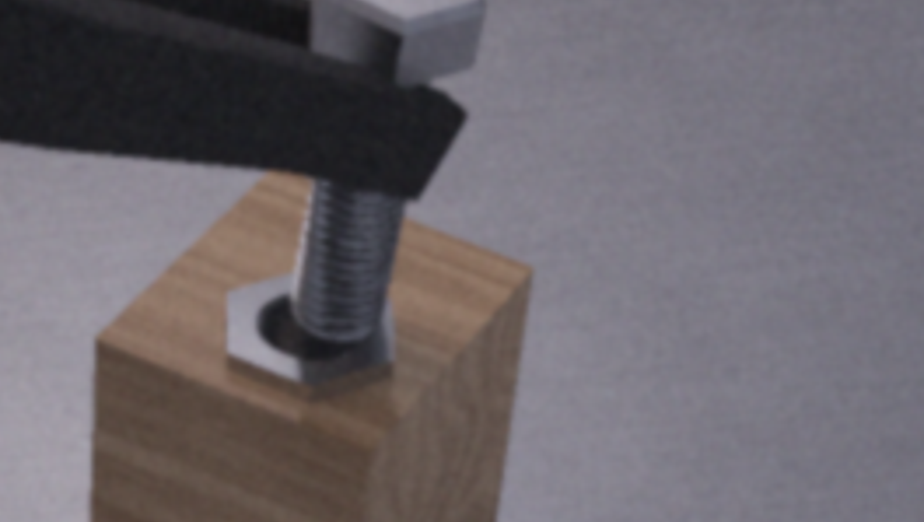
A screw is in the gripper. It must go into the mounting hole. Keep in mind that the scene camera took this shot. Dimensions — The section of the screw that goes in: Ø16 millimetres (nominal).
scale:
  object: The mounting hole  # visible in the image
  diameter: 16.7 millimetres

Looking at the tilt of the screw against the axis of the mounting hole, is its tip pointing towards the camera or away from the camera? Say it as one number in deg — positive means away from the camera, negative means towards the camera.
+7

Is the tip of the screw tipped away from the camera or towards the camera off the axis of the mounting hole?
away

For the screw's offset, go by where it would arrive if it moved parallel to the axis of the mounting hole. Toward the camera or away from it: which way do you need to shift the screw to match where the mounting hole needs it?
Toward

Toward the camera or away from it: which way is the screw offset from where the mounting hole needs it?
Away

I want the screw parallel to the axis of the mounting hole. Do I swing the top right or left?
left

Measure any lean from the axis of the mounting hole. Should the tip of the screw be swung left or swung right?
It should be swung right.
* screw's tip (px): (336, 310)
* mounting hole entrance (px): (310, 325)
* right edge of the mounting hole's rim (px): (360, 330)
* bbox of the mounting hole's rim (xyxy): [261, 294, 360, 356]
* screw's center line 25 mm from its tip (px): (357, 201)
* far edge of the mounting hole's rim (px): (313, 295)
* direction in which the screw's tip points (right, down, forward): [-0.12, 0.66, 0.74]
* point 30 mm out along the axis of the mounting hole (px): (323, 178)
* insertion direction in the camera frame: [-0.06, 0.75, 0.66]
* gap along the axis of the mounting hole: 1.1 mm
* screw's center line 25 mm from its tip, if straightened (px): (348, 188)
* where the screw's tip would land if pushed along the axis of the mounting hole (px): (336, 315)
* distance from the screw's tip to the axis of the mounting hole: 5.3 mm
